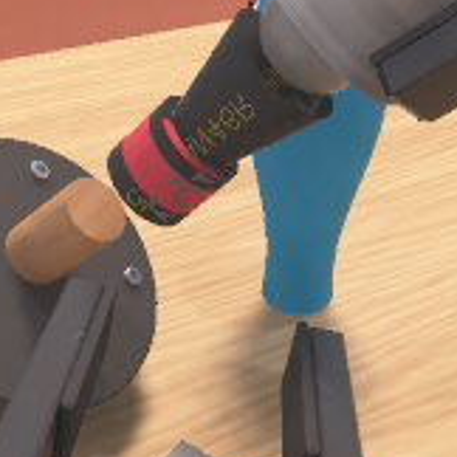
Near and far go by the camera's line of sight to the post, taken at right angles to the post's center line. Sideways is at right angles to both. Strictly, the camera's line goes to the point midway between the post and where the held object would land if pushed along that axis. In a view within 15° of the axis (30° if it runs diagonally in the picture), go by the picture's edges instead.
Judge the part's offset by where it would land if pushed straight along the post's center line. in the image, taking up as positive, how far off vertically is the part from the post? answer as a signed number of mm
-2.0 mm
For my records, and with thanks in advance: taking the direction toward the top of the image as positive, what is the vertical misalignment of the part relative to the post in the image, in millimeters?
-2.0 mm
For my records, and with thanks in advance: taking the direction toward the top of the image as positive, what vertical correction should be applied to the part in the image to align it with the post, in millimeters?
+2.0 mm
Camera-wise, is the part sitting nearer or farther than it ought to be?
farther
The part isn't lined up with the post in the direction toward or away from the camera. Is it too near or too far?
Too far
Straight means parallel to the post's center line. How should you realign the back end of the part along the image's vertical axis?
Tilt it down
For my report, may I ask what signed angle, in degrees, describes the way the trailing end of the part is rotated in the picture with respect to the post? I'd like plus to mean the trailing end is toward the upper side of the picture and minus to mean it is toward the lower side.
+5.1°
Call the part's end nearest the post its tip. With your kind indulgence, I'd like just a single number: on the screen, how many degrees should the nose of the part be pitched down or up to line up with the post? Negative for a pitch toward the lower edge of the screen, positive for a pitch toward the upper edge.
+5.1°
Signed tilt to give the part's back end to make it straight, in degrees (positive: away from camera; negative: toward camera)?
-8.9°
